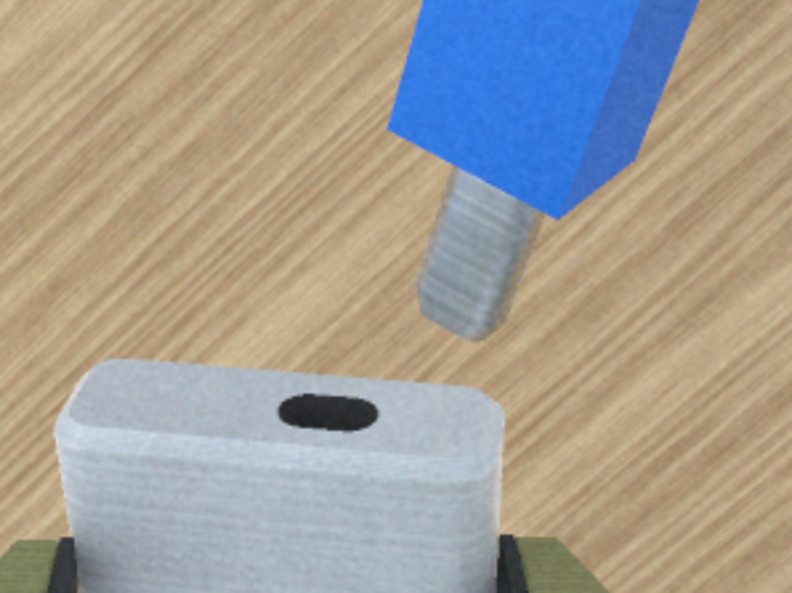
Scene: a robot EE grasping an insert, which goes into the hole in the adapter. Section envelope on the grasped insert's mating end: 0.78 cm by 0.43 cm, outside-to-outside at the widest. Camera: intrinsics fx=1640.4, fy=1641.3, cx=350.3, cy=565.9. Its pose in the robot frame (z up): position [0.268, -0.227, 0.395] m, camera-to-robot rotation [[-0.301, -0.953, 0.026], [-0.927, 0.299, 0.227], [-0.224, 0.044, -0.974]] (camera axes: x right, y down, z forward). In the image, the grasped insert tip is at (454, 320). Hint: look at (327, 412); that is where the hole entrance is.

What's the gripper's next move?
Tilt the insert's rear end 15 deg left and 4 deg to the far side, pivoting on its tip. Twist it 21 deg counterclockwise, as seen from its rear end. Move the insert 10.3 mm left and 8.6 mm to the far side. Then slide it straight in.
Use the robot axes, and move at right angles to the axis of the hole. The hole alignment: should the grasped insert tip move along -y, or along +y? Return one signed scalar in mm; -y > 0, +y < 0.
-9.4
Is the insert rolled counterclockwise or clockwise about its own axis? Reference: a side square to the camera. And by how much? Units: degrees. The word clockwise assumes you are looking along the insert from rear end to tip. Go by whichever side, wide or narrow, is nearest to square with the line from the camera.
clockwise, 19 deg
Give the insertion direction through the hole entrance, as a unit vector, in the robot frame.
[-0.73, 0.36, -0.58]
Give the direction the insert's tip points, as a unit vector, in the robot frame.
[-0.59, 0.58, -0.56]
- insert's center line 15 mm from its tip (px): (512, 149)
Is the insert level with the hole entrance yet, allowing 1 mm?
no
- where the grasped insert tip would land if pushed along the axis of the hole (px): (450, 469)
